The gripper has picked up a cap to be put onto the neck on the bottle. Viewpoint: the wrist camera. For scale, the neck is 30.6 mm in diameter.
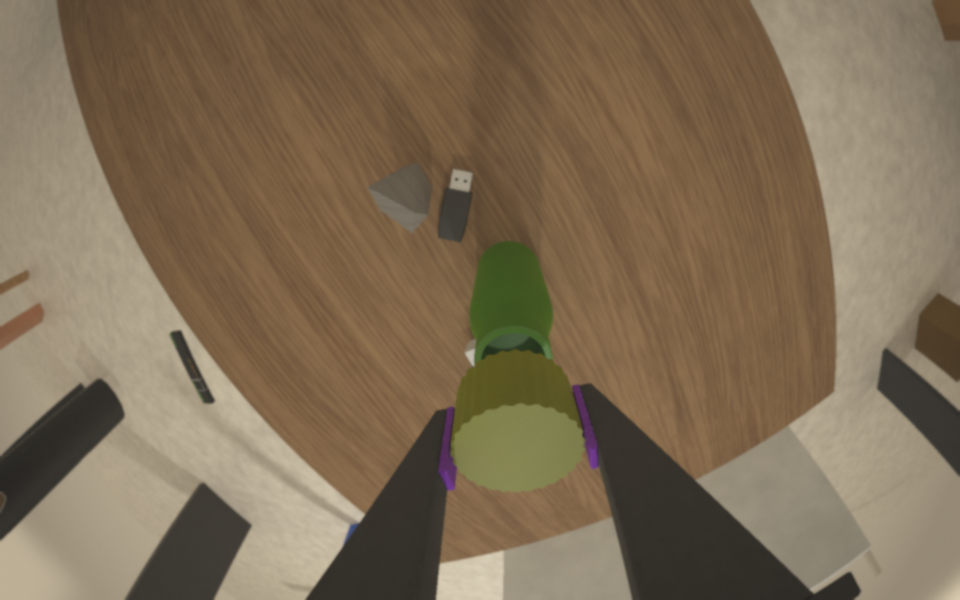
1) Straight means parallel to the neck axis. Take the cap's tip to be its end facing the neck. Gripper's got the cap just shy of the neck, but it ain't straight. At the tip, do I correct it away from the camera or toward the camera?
Away
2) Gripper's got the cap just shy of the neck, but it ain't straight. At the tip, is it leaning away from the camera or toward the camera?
Toward
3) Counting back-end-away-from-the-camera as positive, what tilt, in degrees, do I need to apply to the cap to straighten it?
-2 degrees
